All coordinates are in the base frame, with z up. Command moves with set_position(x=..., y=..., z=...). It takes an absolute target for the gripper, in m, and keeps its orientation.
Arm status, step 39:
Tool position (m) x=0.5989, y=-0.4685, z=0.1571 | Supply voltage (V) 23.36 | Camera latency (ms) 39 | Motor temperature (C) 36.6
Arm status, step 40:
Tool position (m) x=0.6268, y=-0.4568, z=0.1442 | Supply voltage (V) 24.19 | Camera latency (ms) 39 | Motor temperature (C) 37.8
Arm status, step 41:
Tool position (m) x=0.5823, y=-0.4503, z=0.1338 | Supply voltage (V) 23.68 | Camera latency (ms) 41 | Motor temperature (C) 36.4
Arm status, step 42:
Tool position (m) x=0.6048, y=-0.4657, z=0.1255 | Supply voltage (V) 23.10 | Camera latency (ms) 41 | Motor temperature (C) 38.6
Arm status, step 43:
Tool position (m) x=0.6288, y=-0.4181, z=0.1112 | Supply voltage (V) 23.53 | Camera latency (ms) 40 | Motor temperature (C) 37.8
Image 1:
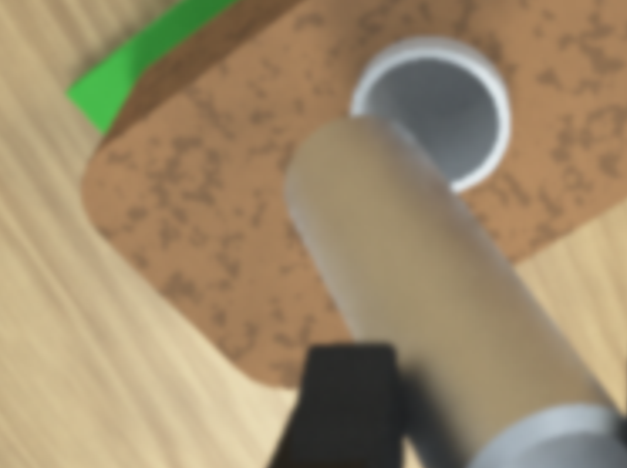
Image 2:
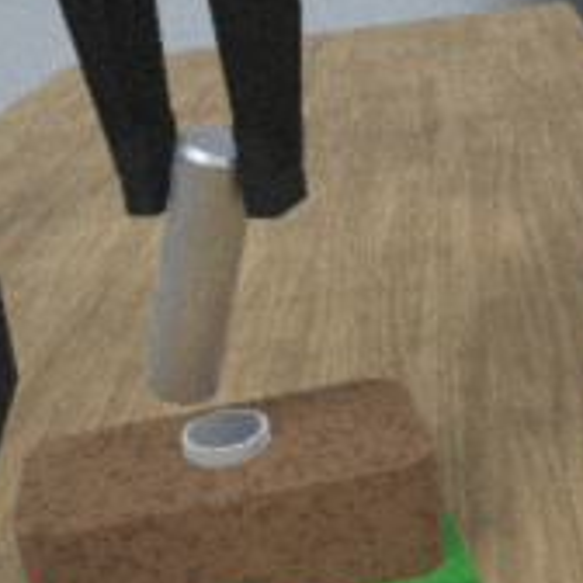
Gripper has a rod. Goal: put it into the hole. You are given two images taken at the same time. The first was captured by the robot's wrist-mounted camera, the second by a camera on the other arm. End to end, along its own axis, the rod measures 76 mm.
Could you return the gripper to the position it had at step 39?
set_position(x=0.5989, y=-0.4685, z=0.1571)
